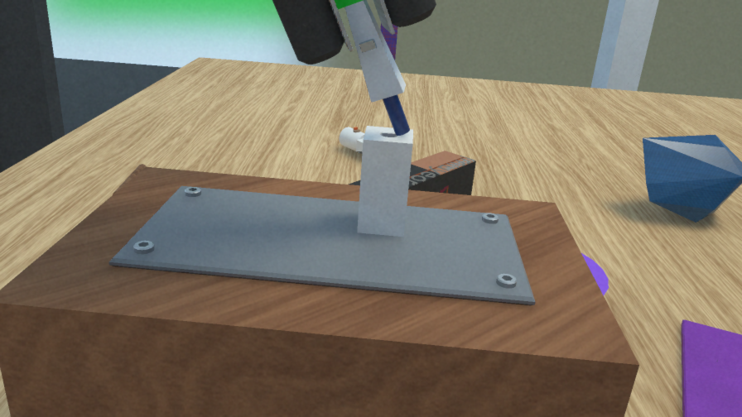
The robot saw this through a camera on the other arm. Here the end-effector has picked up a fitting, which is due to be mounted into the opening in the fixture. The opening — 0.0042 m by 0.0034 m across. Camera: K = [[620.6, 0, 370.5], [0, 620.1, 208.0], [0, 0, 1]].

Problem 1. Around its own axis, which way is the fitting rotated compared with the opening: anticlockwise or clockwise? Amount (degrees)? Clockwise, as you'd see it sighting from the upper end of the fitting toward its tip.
Can't tell exactly from this view: somewhere between 28° clockwise and 3° anticlockwise. A closer look or another angle would help.

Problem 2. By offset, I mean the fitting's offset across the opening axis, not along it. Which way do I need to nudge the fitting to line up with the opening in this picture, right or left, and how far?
Left, 3.2 mm

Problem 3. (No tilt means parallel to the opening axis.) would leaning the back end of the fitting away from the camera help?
yes

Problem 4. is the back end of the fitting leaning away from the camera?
no

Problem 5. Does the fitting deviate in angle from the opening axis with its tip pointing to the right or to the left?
right

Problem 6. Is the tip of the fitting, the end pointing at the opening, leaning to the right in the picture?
Yes
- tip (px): [402, 132]
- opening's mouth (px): [389, 134]
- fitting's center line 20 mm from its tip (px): [373, 53]
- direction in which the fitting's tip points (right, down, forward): [0.35, 0.83, 0.43]
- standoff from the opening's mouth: 0.8 mm
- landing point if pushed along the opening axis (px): [402, 135]
